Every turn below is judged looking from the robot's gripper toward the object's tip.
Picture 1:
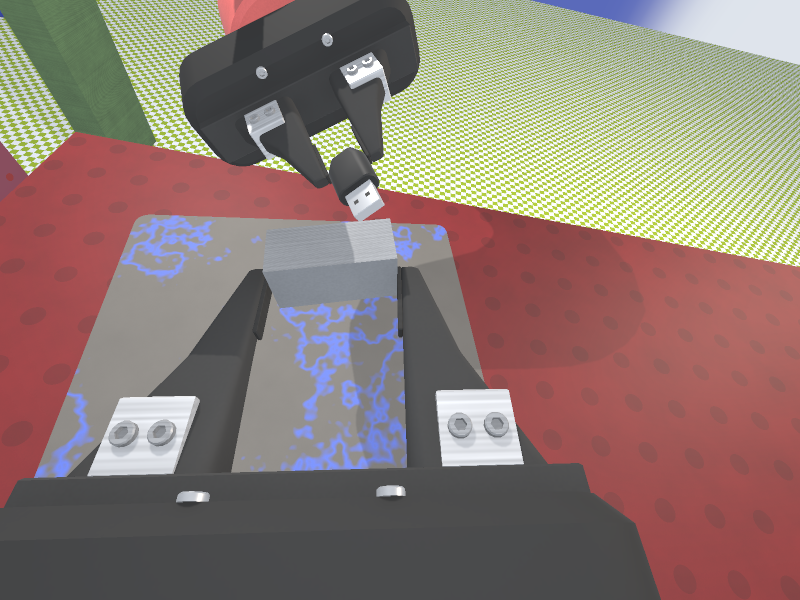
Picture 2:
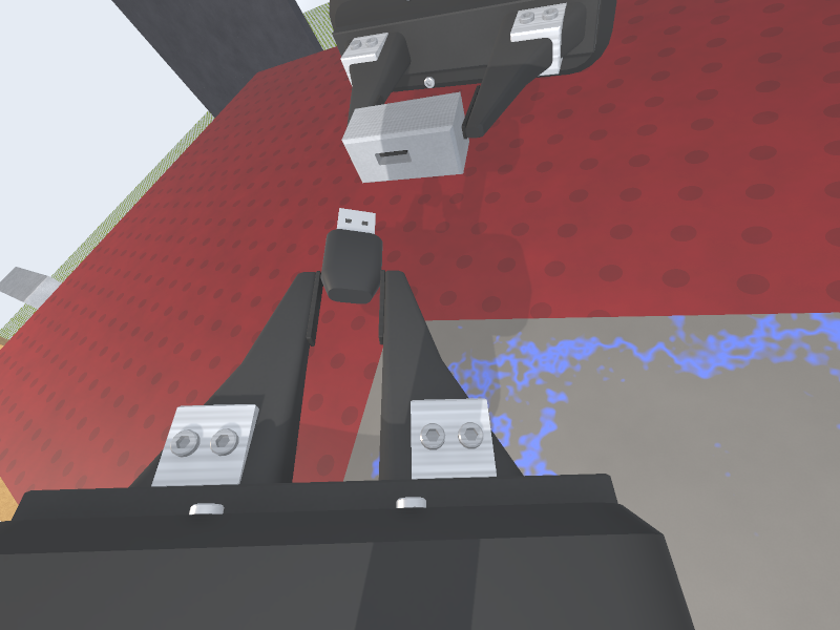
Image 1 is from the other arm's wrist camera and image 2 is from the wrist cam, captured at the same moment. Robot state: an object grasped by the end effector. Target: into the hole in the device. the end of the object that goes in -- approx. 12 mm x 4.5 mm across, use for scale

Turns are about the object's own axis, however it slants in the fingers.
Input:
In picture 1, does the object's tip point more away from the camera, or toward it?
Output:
Toward

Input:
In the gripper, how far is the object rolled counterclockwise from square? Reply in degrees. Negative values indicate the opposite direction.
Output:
-12
